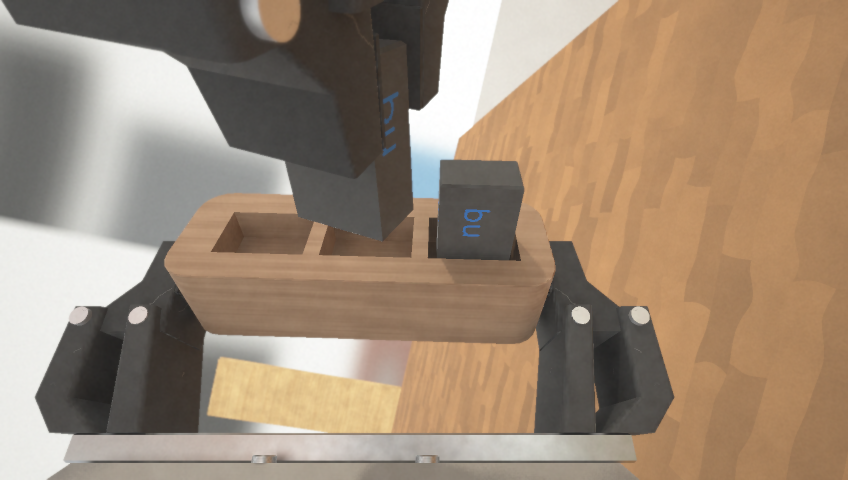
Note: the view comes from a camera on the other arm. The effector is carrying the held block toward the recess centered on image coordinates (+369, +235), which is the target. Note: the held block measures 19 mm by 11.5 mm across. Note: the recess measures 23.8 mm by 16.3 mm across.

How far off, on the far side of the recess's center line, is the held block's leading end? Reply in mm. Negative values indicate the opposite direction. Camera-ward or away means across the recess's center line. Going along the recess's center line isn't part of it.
-20.1
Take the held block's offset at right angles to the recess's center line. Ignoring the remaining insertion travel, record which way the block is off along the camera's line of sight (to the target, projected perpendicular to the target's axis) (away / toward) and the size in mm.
Toward, 20.1 mm
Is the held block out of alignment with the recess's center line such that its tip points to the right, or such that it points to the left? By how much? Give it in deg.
0.5° right
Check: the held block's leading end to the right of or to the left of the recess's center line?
Left
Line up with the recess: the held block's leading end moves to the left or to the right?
Right
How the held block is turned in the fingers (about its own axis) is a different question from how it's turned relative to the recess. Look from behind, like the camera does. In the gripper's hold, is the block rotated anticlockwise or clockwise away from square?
It's rotated clockwise by 3.5 degrees.
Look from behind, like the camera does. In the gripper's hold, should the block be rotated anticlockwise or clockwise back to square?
It should be rotated anticlockwise by 3.5 degrees.
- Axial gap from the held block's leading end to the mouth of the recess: 23.5 mm
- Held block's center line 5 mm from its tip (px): (353, 193)
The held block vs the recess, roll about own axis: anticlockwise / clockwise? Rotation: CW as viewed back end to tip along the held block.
Clockwise
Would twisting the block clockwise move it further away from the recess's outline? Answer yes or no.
Yes
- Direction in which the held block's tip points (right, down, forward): [0.02, 0.81, 0.59]
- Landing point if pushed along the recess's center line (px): (367, 293)
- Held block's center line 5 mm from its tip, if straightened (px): (353, 194)
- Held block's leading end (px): (356, 215)
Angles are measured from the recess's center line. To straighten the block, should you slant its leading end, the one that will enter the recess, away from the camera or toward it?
away
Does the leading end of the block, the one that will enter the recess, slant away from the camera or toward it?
toward
